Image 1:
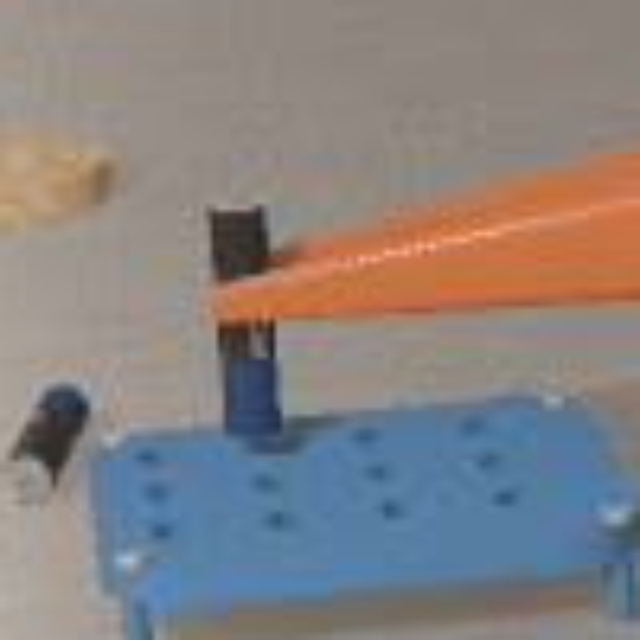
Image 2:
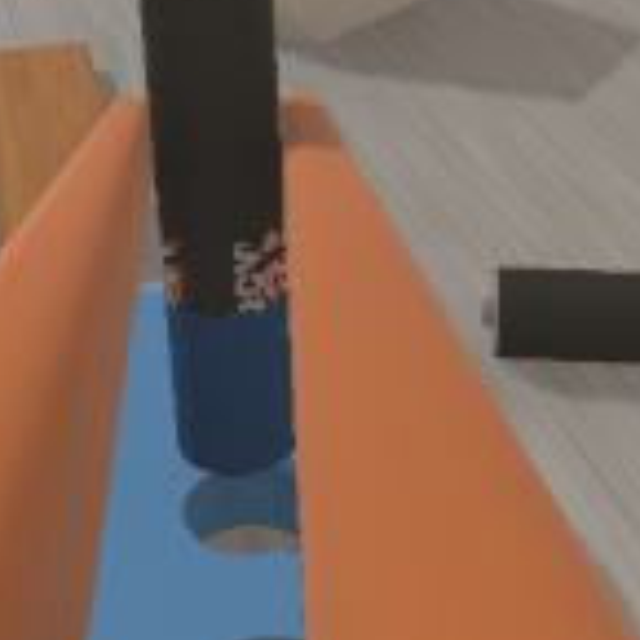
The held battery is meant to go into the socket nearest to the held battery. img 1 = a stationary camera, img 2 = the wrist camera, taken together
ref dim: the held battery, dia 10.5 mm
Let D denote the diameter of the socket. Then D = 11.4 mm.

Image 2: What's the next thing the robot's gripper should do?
Swing the held battery's back end 2.0 degrees right, pivoting on its tip. Shift the held battery 0.8 mm right and 4.2 mm closer to the camera. Then guide it straight in.
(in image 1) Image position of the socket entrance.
[277, 445]
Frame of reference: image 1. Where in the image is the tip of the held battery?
[253, 430]
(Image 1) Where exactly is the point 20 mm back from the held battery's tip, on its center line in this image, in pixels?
[245, 328]
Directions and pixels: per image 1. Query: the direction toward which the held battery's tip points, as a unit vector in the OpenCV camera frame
[0.08, 0.95, 0.30]
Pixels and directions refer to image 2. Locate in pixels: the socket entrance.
[250, 507]
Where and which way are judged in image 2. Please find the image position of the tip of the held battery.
[238, 439]
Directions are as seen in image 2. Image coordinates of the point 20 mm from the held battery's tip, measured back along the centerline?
[223, 234]
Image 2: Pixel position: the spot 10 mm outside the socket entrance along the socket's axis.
[247, 406]
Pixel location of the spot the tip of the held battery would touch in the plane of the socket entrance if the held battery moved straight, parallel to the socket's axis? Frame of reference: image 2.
[239, 475]
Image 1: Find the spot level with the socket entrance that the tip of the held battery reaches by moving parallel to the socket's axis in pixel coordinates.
[254, 448]
